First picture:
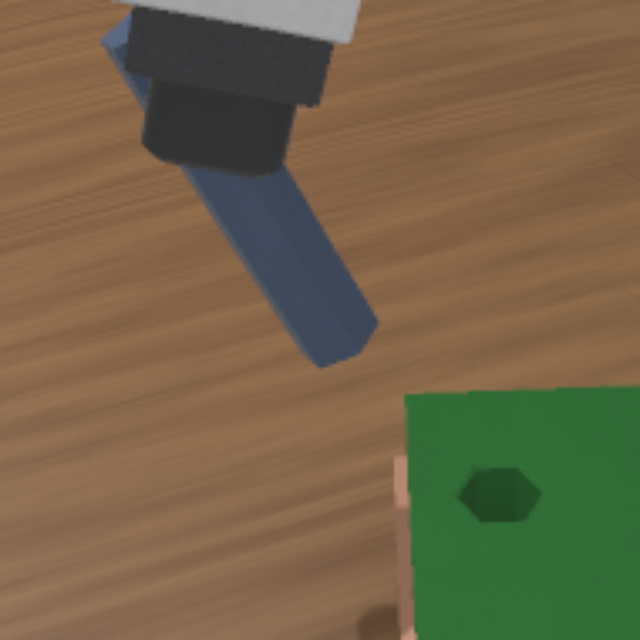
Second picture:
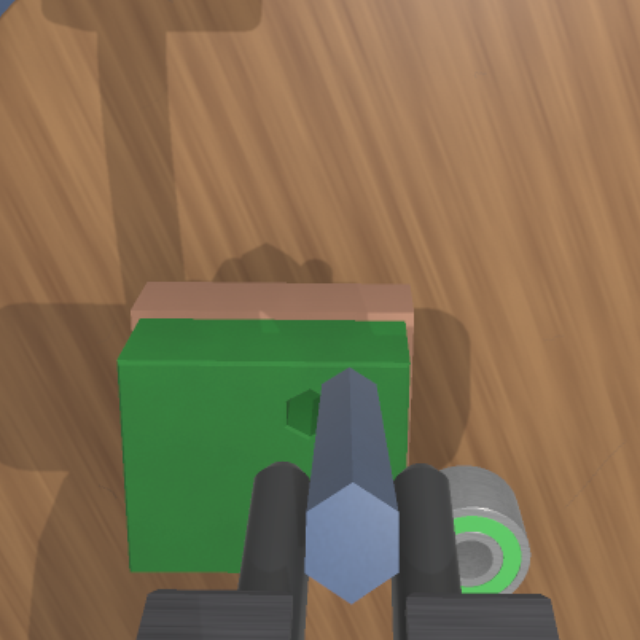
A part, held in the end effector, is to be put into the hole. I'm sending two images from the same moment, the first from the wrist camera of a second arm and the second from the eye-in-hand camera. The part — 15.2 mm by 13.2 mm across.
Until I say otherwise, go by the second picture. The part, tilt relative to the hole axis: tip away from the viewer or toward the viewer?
Away

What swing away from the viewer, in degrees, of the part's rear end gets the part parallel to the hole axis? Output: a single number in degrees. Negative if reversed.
24

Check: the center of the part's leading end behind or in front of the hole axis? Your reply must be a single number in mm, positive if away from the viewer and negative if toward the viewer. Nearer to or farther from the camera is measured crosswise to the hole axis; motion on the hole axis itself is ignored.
-28

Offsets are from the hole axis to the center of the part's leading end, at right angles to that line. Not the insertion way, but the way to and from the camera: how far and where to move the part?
28 mm farther from the camera

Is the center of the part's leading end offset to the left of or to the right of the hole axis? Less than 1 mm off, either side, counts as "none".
Right

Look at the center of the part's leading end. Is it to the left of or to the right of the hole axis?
Right

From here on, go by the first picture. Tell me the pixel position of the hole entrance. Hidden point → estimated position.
(500, 492)

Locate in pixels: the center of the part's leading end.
(340, 337)

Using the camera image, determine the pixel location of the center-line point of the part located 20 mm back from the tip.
(286, 252)

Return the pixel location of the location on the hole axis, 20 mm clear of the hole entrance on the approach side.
(503, 412)

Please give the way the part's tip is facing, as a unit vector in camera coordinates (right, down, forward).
[0.37, 0.71, 0.60]

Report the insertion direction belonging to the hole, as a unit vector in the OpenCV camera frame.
[-0.03, 0.78, 0.63]

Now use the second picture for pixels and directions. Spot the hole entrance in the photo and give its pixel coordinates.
(309, 415)

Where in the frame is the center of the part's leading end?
(348, 401)

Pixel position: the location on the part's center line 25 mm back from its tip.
(349, 438)

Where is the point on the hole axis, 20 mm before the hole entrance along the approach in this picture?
(304, 471)

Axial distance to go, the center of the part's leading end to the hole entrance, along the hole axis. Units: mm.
28 mm

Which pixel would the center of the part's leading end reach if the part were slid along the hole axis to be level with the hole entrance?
(350, 329)

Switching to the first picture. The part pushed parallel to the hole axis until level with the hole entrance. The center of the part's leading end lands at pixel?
(349, 454)
